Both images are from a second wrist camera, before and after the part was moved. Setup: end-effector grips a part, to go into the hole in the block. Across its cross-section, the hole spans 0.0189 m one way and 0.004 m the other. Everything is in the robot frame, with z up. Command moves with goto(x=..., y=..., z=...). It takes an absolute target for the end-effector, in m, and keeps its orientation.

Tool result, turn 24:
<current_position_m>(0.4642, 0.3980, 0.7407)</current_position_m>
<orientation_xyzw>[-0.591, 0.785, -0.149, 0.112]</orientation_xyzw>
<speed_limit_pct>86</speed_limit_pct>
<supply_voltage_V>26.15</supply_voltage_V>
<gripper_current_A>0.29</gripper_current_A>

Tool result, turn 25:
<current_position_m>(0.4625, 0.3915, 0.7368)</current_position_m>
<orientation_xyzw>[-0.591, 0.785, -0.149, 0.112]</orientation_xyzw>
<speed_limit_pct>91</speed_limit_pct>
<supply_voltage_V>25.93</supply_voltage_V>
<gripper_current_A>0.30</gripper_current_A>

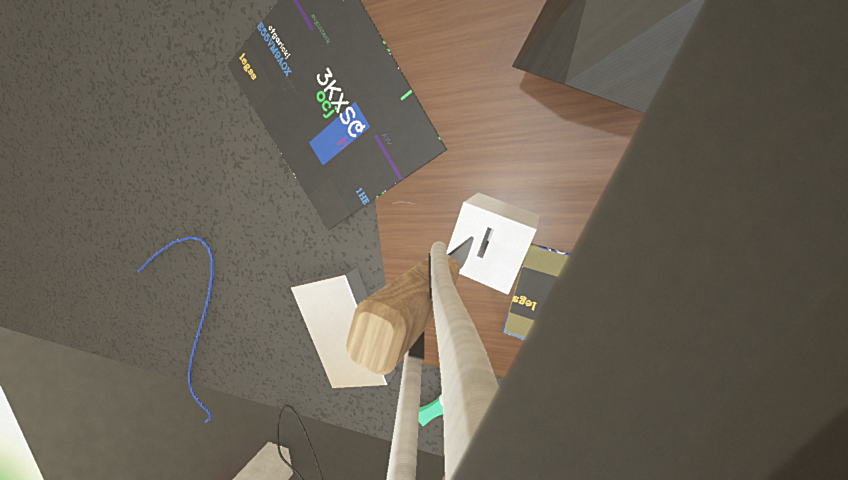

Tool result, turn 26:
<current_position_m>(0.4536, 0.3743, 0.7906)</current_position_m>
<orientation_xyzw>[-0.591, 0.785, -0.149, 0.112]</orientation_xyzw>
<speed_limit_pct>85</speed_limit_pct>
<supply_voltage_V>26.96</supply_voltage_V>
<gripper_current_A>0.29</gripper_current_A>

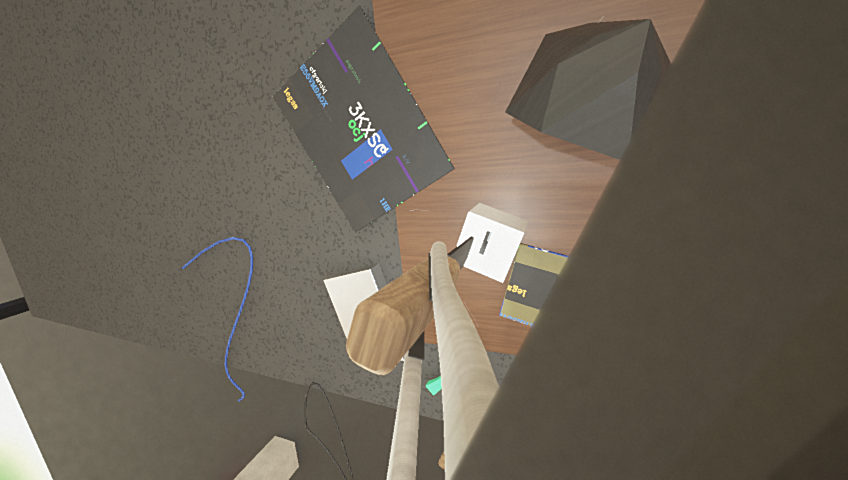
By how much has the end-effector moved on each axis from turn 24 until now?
(-0.0106, -0.0237, 0.0499)
